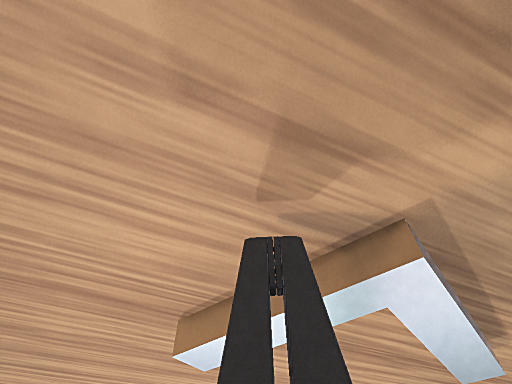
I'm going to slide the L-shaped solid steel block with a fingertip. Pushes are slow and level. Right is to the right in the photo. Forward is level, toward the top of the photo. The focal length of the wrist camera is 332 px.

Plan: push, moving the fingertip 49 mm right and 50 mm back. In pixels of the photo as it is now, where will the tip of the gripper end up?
(388, 320)

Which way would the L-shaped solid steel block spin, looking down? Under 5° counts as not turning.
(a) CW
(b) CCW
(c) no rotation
a

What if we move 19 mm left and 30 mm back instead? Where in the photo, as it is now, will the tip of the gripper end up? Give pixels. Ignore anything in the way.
(217, 295)
